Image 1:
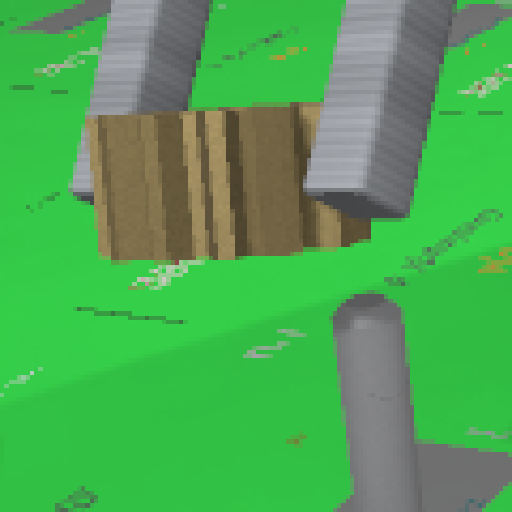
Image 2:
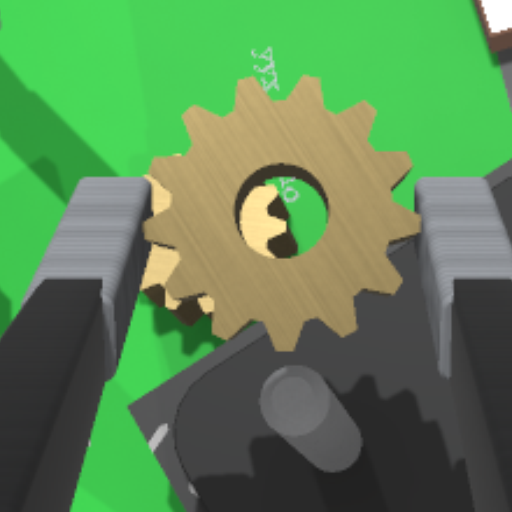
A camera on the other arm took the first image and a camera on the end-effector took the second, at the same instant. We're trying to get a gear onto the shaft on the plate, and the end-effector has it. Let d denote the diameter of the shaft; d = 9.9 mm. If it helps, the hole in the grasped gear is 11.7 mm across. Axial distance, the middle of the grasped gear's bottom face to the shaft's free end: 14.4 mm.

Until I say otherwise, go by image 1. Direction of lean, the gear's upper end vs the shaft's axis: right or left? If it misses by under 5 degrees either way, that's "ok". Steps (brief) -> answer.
Bottom at [236, 247]
10 mm back along its center line: [229, 165]
If it were straight, that would be at [225, 169]
The difference has a component of 4.5 px right
At about 8.09 px/mm, that's 4.5 / 8.09 = 0.6 mm
Its upper end leans asin(0.6 / 10) = 3° that way, so its bottom points left
Answer: ok
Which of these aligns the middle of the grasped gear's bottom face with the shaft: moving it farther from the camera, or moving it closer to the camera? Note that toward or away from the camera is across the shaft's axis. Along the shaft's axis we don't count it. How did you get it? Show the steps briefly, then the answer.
Bottom at [236, 247], shaft at [365, 300]
Gap along the axis ≈ 14.4 mm
Pushed straight on, it lands at [252, 354]
Its miss has a component of 39.3 px closer to the camera
Scale that way ≈ 2.69 px/mm
Offset = 39.3 / 2.69 = 14.6 mm
Answer: farther
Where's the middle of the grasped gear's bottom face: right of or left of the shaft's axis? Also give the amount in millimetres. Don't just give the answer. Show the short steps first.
Bottom at [236, 247], shaft at [365, 300]
Gap along the axis ≈ 14.4 mm
Pushed straight on, it lands at [252, 354]
Its miss has a component of 118.8 px left
Scale that way ≈ 7.51 px/mm
Offset = 118.8 / 7.51 = 15.8 mm
Answer: 15.8 mm left
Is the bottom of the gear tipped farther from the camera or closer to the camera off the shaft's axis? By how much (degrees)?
14 degrees closer
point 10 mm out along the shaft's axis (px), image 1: [357, 229]
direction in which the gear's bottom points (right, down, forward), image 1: [0.06, 0.95, 0.29]
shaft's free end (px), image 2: [292, 398]
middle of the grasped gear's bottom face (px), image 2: [283, 220]
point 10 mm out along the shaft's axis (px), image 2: [282, 386]
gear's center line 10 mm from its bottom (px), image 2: [282, 214]
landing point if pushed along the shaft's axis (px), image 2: [298, 247]
